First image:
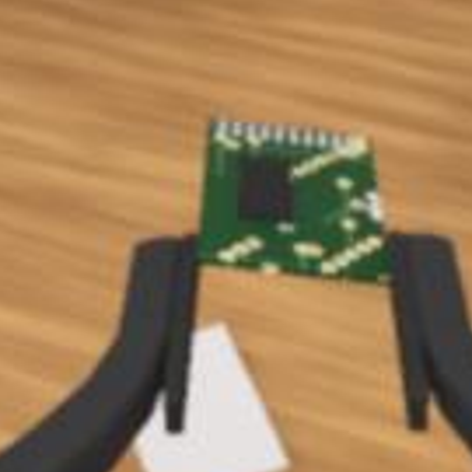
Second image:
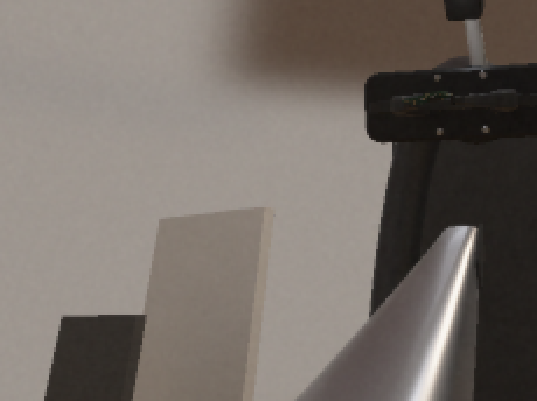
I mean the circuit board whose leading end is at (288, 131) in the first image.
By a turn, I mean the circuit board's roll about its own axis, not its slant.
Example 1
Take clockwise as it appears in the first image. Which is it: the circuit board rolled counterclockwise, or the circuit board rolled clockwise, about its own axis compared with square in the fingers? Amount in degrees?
Clockwise, 10 degrees

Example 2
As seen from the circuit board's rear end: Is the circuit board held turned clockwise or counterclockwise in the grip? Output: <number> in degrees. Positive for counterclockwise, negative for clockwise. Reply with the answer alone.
-10
